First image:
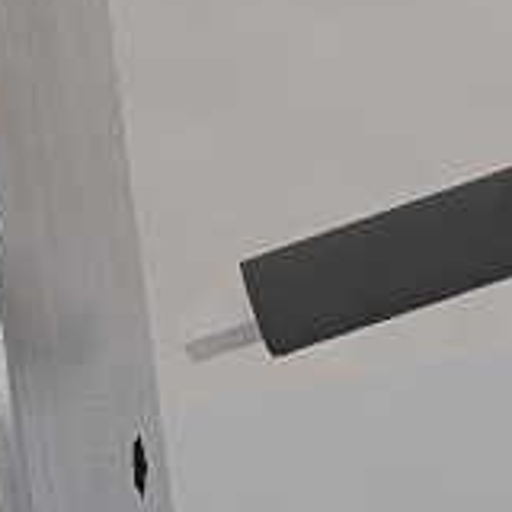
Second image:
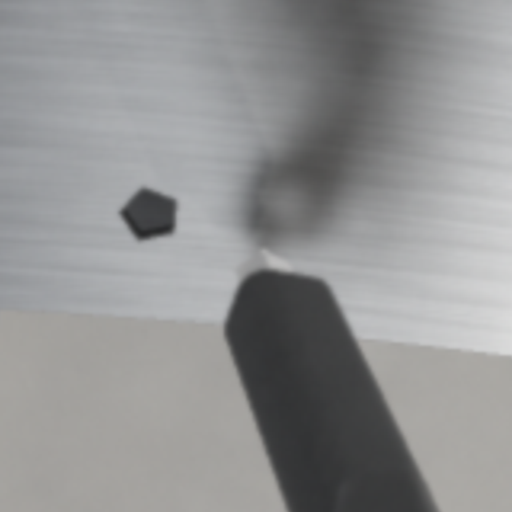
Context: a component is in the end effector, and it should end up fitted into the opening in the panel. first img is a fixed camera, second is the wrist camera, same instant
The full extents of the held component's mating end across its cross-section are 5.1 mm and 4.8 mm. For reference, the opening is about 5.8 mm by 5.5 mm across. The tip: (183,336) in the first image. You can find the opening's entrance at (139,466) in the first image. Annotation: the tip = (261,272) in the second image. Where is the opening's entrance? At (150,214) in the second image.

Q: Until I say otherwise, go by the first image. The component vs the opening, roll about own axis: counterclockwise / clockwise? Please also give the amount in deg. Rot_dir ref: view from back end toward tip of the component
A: 12° clockwise
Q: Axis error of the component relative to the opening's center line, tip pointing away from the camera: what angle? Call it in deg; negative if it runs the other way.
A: +1
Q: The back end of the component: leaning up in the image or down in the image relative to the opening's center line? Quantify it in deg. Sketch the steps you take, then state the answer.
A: Tip at (183,336)
20 mm back along its center line: (395,262)
If it were straight, that would be at (407,318)
The difference has a component of 56.1 px up in the image
At about 11.42 px/mm, that's 56.1 / 11.42 = 4.9 mm
Its back end leans asin(4.9 / 20) = 14° that way, so its tip points down in the image
Answer: 14° up
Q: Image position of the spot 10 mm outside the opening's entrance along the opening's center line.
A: (249,458)
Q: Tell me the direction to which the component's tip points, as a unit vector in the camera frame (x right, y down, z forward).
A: [-0.93, 0.32, 0.19]
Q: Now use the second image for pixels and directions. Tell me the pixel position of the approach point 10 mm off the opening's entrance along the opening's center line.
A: (138,260)
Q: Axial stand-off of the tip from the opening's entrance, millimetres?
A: 4.9 mm
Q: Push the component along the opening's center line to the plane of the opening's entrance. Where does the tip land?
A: (263,250)
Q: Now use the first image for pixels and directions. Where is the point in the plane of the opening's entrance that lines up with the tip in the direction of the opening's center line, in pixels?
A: (130,340)
